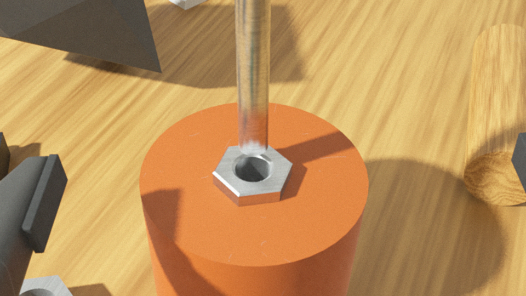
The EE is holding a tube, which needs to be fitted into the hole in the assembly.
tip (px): (253, 145)
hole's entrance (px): (253, 167)
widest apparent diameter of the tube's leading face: 30 px
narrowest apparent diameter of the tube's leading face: 20 px
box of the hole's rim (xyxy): [234, 154, 271, 180]
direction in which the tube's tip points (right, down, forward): [-0.01, 0.73, 0.68]
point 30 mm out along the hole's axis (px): (255, 57)
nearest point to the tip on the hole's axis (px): (253, 155)
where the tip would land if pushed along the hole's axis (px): (253, 156)

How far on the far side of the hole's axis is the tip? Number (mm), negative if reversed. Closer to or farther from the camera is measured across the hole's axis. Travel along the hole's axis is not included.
3

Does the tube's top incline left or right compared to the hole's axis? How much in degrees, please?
1° left
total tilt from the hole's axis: 1°
